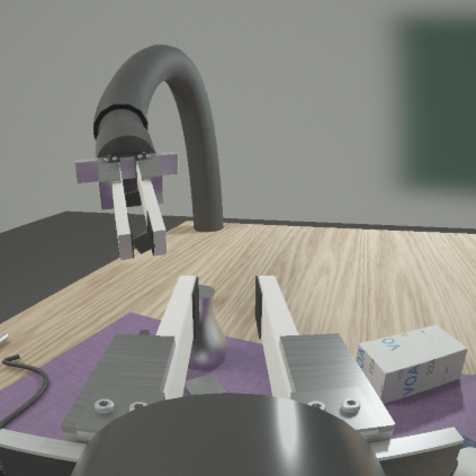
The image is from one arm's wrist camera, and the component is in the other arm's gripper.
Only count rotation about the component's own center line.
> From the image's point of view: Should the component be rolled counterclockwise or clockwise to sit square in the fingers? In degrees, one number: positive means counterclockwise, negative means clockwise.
-20
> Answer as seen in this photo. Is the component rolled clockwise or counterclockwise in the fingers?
Counterclockwise
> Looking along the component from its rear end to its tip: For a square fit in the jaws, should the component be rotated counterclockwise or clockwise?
Counterclockwise
